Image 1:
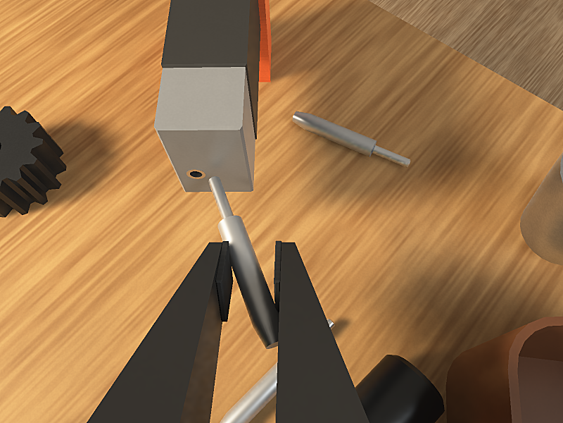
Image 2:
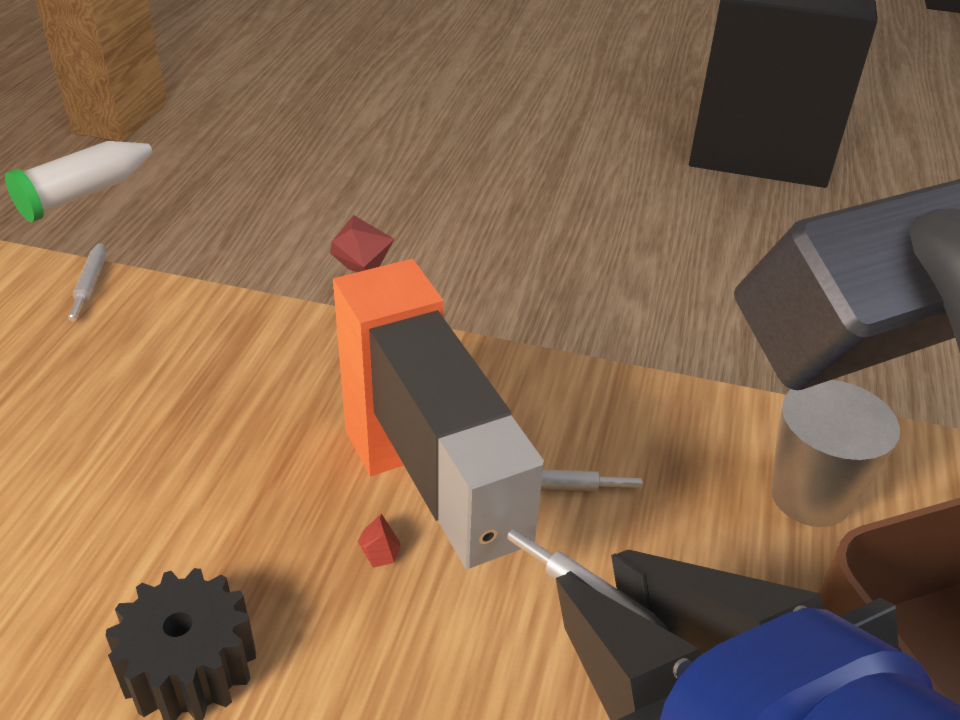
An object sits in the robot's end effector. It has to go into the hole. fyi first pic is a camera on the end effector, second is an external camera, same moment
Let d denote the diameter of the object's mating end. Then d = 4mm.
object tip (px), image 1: (213, 178)
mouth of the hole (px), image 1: (196, 174)
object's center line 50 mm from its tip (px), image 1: (263, 314)
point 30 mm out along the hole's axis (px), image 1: (187, 257)
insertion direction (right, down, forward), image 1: [0.01, -0.91, 0.42]
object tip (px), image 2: (510, 533)
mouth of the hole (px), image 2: (488, 536)
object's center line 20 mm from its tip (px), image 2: (558, 565)
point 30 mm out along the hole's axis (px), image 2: (532, 608)
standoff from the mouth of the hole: 2.6 mm
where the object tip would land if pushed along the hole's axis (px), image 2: (506, 527)
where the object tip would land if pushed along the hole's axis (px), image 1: (214, 172)
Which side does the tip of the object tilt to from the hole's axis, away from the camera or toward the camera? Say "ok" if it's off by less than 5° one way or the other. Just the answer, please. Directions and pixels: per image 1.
away
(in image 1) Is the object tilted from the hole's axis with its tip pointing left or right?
left
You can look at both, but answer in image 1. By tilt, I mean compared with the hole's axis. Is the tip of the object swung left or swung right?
It's swung left.
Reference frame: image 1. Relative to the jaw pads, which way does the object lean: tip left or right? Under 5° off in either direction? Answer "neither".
left
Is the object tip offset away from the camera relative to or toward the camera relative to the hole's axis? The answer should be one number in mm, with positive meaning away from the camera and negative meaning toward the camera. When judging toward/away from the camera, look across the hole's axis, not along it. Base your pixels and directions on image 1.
-2.7
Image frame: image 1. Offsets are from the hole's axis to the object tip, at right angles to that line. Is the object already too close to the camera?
Yes
